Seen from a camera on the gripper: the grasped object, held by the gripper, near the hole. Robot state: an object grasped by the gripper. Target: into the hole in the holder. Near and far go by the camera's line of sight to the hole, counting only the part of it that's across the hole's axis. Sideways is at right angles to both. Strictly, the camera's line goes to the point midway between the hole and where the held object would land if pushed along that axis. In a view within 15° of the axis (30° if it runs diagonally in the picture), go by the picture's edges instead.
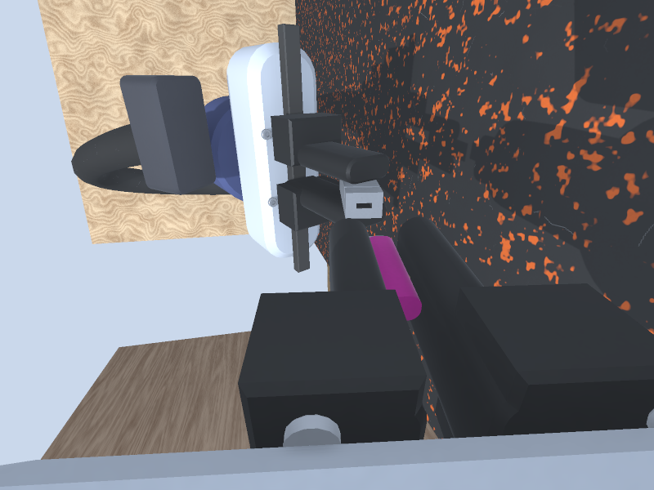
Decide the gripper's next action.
It's lined up and straight, so push it straight in.

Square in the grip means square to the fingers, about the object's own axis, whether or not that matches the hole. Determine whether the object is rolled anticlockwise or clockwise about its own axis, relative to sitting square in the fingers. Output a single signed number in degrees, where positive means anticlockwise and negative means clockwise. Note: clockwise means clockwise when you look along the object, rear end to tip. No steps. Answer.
0.0

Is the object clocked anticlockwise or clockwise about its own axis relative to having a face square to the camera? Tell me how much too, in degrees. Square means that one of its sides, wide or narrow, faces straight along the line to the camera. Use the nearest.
clockwise, 20.9 degrees

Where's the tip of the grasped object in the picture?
(375, 237)

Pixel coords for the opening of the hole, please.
(364, 205)

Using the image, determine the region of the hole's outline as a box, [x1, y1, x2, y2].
[356, 203, 371, 208]

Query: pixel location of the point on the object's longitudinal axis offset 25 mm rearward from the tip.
(393, 285)

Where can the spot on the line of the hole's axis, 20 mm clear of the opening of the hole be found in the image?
(372, 228)

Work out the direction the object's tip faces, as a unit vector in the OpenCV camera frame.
[-0.05, -0.46, 0.89]

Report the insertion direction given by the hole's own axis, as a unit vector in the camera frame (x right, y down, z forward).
[-0.05, -0.45, 0.89]

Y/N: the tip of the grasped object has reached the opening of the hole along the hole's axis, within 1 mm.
no

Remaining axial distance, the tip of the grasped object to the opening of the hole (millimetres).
27.0 mm

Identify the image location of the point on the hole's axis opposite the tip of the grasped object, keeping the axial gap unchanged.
(375, 237)

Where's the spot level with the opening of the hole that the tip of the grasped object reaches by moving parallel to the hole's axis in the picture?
(364, 205)

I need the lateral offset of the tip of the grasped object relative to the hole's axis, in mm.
0.2 mm
